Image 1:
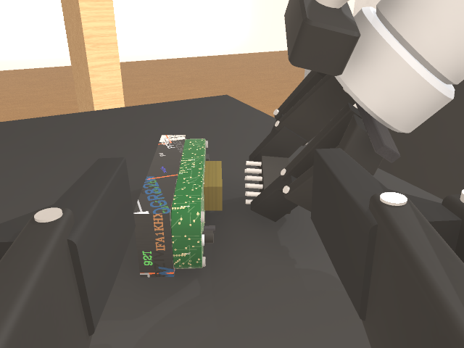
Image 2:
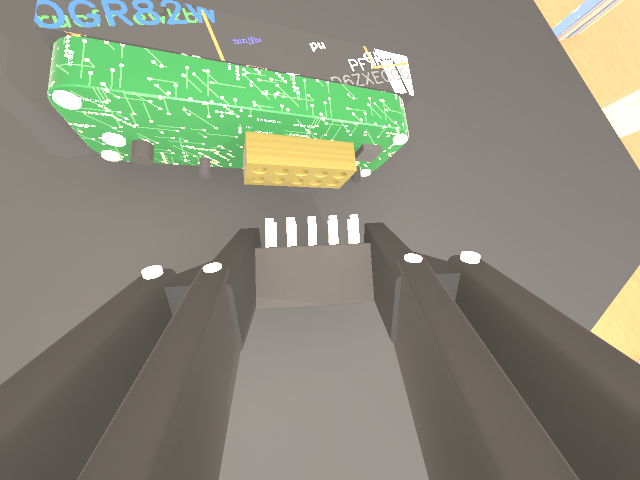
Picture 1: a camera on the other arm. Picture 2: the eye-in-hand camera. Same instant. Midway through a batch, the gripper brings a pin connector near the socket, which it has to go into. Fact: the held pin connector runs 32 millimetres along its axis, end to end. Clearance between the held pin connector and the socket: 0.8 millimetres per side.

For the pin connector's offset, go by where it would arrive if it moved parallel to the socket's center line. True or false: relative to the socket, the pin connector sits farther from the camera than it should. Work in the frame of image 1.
True
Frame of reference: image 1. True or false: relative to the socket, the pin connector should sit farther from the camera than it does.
False
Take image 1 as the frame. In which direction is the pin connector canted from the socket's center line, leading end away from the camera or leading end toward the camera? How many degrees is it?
Toward, 1°
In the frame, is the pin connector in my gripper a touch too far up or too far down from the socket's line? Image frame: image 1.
up
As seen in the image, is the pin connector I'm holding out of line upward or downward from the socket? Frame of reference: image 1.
upward
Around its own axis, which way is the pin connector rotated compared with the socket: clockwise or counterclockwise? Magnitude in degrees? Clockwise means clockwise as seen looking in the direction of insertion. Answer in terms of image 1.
Counterclockwise, 18°
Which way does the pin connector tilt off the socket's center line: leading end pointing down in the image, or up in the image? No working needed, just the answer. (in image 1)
Up
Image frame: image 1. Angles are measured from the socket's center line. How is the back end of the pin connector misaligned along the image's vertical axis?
Tilted down
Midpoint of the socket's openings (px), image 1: [221, 184]
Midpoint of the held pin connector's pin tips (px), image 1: [245, 181]
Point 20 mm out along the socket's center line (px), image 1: [249, 184]
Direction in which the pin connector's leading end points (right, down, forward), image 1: [-1.00, -0.08, -0.06]
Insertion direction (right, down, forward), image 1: [-1.00, 0.01, -0.04]
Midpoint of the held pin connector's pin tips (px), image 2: [311, 219]
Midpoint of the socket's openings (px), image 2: [299, 177]
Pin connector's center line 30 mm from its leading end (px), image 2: [315, 296]
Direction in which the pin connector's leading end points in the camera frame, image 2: [-0.05, -0.99, 0.12]
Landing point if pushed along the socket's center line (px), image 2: [308, 177]
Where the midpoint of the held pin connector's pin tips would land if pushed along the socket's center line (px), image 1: [221, 181]
